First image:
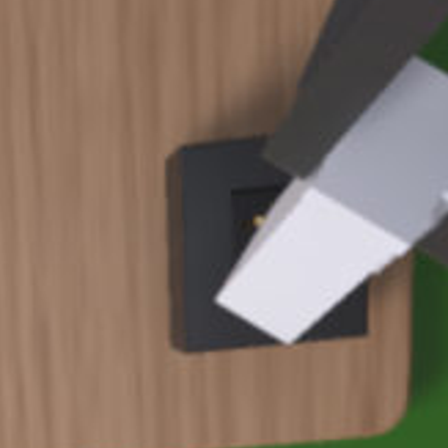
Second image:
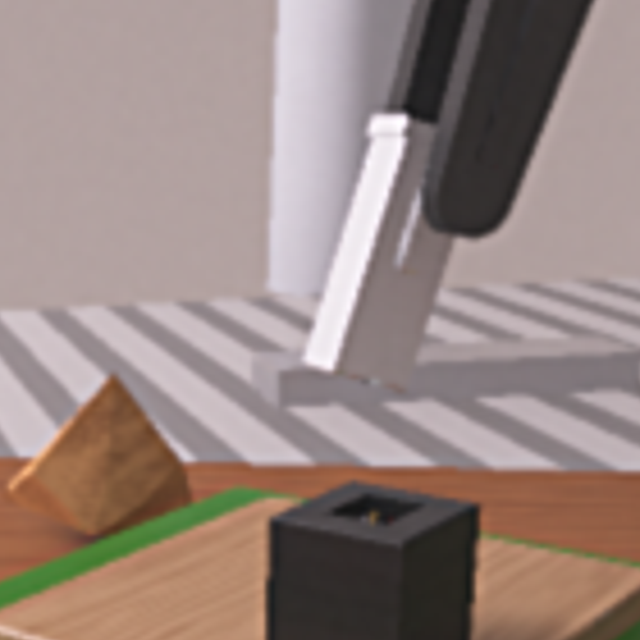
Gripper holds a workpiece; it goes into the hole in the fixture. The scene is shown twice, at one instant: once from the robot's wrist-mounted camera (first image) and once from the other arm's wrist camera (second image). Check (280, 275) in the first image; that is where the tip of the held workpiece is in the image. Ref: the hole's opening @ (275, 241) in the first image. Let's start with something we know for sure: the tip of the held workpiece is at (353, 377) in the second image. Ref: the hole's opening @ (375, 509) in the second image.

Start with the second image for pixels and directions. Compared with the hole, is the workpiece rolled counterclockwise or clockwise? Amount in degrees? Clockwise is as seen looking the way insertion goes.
36 deg clockwise

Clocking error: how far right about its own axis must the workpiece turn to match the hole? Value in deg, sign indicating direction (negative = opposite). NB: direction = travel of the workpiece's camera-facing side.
36

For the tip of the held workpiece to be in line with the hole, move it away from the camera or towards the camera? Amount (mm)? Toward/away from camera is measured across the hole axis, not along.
1.8 mm away

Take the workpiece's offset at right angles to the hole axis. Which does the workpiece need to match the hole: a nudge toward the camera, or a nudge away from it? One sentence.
It needs a nudge away from the camera.

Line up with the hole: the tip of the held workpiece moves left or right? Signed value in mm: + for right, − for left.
3.3

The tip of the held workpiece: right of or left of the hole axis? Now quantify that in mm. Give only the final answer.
3.3 mm left

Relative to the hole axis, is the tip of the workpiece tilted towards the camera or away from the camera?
Towards

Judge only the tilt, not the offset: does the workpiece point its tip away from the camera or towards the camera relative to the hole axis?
Towards

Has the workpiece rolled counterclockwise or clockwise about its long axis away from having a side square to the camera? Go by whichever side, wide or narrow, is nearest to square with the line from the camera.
Counterclockwise

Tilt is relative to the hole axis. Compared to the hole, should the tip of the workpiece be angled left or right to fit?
Right.

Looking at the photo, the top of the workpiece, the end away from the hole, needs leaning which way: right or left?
left
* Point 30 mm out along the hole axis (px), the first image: (333, 230)
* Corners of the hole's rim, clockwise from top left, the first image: (231, 190), (318, 180), (319, 292), (233, 301)
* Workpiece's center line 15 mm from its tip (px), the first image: (336, 216)
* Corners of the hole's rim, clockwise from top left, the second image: (323, 513), (366, 493), (427, 504), (385, 525)
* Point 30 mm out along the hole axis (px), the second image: (388, 258)
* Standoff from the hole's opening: 16.4 mm
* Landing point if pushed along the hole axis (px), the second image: (347, 512)
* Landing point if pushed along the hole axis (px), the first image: (254, 277)

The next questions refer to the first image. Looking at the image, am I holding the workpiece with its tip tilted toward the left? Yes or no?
Yes
